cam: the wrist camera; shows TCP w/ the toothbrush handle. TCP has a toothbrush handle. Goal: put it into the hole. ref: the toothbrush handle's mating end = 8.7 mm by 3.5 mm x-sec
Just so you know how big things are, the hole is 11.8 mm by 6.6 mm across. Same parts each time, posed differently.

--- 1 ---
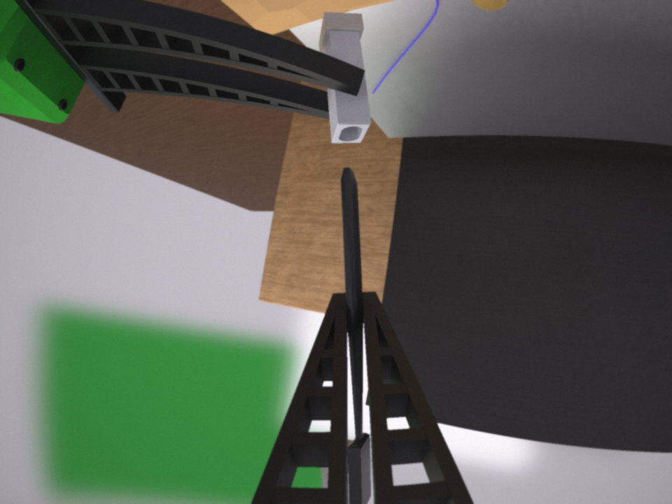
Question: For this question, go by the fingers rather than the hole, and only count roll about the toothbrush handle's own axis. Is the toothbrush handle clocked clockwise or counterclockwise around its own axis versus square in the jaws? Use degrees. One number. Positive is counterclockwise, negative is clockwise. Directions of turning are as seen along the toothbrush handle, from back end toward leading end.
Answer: 16.2
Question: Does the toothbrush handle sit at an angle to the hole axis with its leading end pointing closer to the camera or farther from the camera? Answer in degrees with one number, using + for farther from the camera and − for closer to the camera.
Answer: 0.3
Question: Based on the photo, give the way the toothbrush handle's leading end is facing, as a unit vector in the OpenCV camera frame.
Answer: [-0.04, -1.00, 0.09]

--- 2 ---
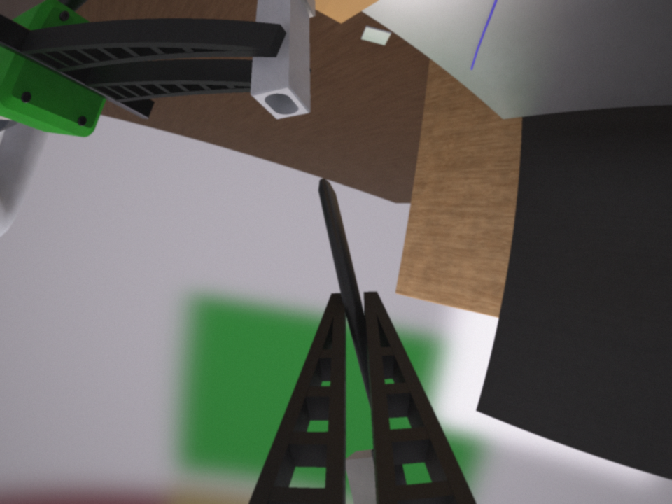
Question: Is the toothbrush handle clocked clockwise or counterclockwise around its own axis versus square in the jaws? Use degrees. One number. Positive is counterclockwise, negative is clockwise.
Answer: 22.6
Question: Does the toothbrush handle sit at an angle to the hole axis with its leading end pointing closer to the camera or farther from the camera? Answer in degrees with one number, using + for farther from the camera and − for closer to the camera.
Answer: 14.5
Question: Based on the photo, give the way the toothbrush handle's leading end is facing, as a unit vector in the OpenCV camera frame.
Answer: [-0.21, -0.92, 0.32]

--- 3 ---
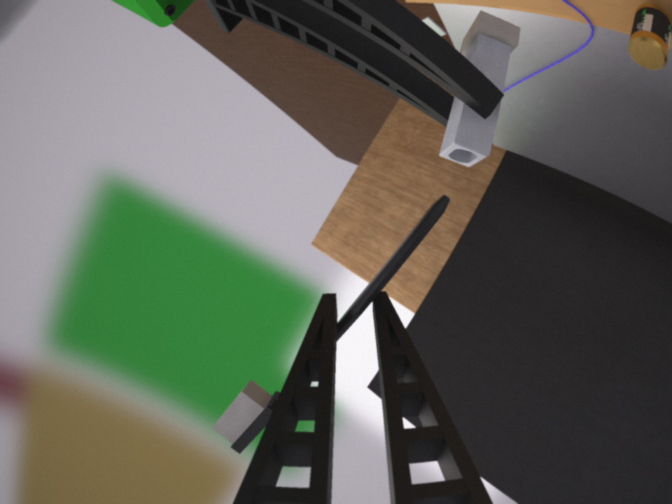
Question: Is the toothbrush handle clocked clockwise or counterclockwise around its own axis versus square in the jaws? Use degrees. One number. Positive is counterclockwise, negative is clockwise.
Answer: 5.6
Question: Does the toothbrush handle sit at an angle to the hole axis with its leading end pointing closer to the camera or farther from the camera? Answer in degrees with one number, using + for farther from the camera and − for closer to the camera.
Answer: -2.2
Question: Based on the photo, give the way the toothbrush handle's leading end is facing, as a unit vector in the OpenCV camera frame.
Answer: [0.61, -0.78, -0.16]

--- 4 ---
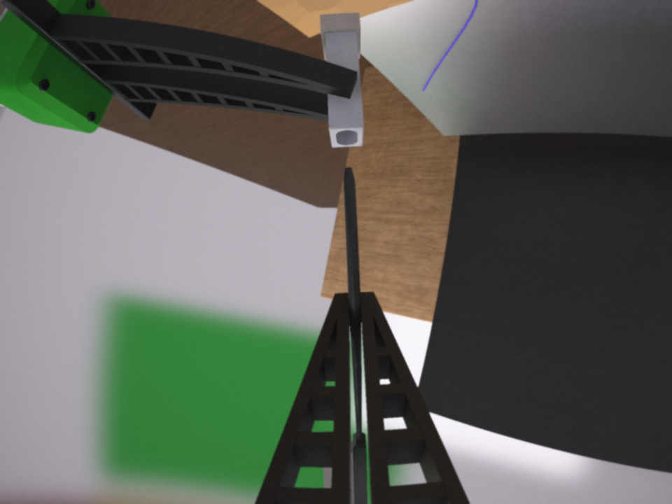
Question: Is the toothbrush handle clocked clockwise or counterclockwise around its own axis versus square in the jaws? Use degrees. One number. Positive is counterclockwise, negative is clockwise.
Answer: 0.0
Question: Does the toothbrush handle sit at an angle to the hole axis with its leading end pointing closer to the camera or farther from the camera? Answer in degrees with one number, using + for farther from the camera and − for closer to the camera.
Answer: 0.0
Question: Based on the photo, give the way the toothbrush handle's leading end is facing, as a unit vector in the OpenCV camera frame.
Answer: [-0.04, -1.00, 0.09]

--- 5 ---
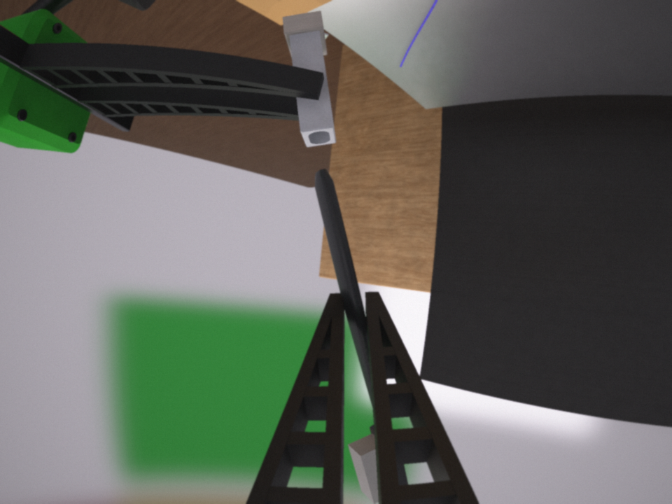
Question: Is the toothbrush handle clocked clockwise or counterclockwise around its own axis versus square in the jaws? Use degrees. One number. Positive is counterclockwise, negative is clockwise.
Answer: -26.5
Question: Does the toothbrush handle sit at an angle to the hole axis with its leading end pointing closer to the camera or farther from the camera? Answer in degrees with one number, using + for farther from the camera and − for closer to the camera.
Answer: -3.9
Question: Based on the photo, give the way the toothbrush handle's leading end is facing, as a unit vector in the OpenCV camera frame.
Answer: [-0.23, -0.97, -0.04]

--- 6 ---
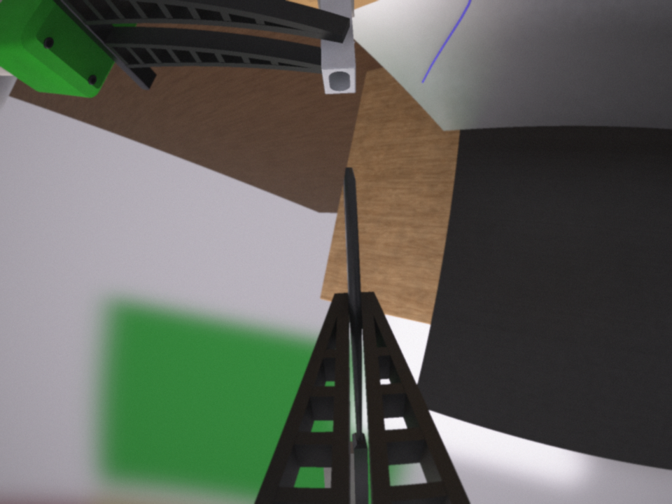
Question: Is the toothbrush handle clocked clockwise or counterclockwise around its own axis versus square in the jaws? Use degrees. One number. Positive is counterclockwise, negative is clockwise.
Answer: -3.5
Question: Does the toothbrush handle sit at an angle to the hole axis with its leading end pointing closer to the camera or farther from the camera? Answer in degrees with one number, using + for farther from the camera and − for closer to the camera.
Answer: -1.0
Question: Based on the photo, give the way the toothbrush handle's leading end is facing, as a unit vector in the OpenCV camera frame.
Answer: [-0.04, -1.00, 0.09]

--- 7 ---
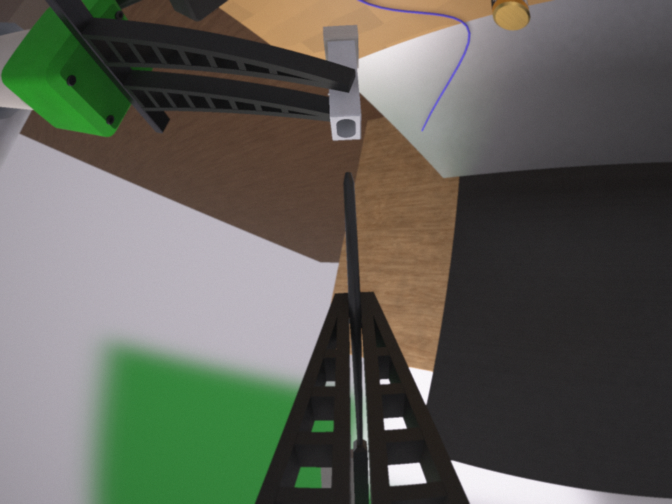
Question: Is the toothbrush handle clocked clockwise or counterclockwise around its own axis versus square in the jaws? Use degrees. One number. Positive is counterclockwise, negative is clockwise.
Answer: -0.1
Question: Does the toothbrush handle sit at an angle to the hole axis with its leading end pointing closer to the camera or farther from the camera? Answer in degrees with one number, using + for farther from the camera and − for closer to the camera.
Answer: 0.1
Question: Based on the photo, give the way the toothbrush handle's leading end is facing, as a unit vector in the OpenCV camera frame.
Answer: [-0.04, -0.97, 0.25]

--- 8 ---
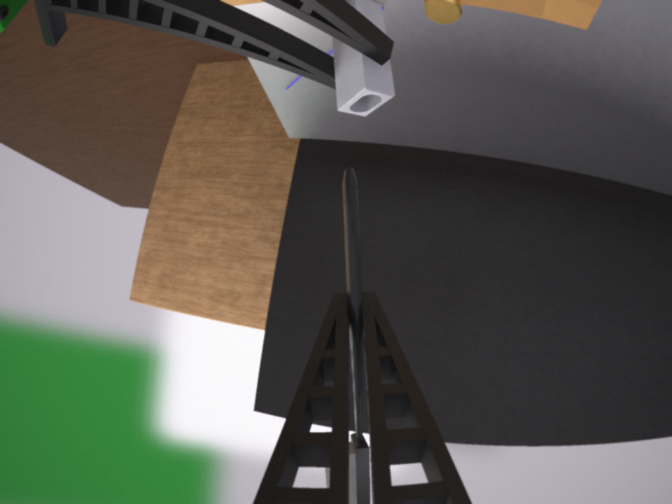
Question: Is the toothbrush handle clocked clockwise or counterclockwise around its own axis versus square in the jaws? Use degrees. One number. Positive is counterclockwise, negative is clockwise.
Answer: -9.5
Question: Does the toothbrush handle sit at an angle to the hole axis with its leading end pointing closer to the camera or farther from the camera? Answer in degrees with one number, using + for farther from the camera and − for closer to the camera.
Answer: 0.7
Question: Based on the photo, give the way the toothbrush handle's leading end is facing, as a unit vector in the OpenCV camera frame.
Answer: [-0.04, -1.00, 0.09]
